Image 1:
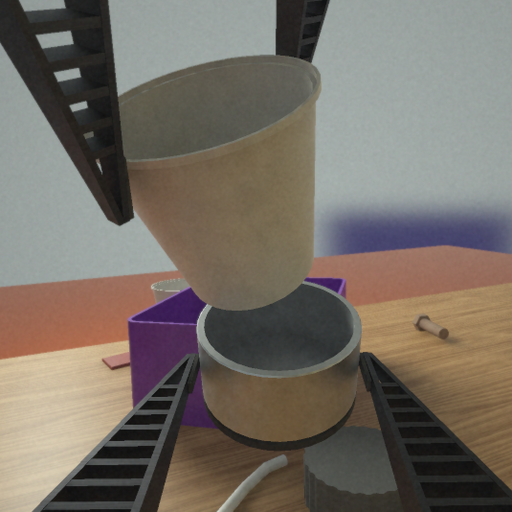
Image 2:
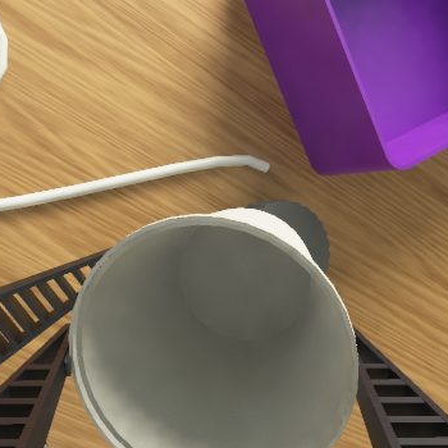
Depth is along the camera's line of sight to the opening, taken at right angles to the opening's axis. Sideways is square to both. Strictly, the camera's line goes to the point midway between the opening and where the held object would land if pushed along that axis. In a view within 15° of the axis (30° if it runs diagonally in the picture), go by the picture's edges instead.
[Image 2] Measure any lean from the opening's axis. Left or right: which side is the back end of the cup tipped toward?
Left
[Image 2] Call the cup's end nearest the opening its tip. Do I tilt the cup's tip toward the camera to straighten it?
Yes.
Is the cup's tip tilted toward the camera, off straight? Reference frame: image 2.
No.
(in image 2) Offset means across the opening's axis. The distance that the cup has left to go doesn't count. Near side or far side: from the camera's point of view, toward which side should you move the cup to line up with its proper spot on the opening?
Far side
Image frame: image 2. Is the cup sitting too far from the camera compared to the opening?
No
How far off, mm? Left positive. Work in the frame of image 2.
-12.9 mm
